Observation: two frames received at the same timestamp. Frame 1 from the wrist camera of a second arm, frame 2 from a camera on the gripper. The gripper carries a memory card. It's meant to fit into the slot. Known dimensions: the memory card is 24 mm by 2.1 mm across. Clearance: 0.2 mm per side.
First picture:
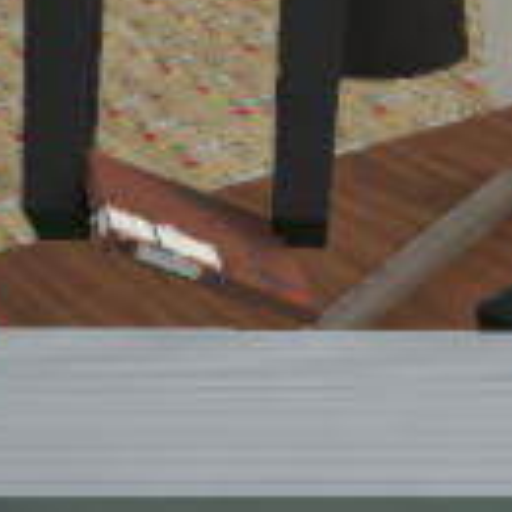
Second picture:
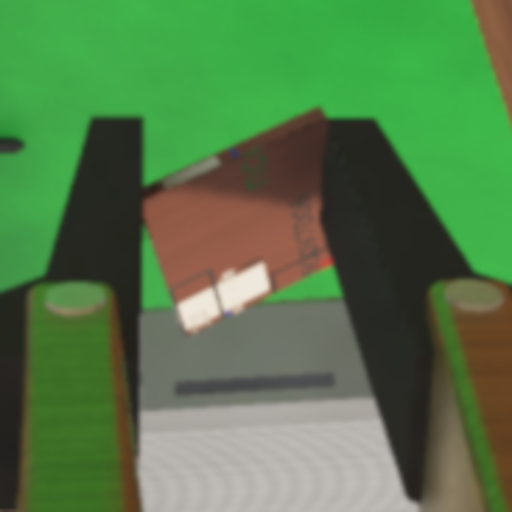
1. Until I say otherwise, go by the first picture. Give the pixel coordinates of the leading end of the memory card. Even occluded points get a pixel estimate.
(215, 280)

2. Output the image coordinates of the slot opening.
(208, 384)

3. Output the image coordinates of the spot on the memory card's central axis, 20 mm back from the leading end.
(189, 221)

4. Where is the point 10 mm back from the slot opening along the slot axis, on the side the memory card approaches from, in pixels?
(204, 347)

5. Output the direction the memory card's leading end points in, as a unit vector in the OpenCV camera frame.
[0.20, 0.36, -0.91]

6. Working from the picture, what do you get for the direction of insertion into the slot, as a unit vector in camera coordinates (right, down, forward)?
[0.10, 0.32, -0.94]

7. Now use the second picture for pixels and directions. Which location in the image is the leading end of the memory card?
(263, 292)

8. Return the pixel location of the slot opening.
(254, 384)

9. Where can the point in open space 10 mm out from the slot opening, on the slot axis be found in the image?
(253, 349)

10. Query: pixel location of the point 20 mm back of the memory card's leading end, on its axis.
(244, 210)

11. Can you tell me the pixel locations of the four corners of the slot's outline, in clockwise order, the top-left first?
(174, 381), (334, 372), (335, 386), (174, 396)

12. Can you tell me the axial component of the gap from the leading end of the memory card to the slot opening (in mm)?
27.1 mm

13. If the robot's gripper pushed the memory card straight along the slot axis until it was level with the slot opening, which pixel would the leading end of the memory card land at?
(265, 391)

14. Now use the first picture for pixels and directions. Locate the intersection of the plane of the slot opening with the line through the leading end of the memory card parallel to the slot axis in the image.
(226, 370)

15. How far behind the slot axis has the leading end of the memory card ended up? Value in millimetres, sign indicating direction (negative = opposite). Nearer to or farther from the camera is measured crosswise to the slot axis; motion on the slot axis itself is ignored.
-1.2

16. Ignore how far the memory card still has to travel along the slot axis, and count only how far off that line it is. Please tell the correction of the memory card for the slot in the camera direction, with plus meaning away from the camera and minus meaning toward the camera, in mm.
+1.2 mm

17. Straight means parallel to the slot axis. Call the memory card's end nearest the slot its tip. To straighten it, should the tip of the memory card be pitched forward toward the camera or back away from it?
The tip should be pitched forward toward the camera.

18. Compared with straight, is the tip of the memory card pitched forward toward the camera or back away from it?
The tip is pitched back away from the camera.

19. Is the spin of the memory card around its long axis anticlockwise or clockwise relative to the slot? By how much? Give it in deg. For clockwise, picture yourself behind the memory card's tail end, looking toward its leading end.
anticlockwise, 23 deg

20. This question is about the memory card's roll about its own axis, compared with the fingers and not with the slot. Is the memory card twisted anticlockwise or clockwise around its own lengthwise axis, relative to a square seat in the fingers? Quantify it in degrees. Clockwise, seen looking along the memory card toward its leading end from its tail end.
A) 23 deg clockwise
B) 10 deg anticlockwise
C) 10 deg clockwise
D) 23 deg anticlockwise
D

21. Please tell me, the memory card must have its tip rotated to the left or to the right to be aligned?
To the left.

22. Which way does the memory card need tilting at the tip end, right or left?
Left
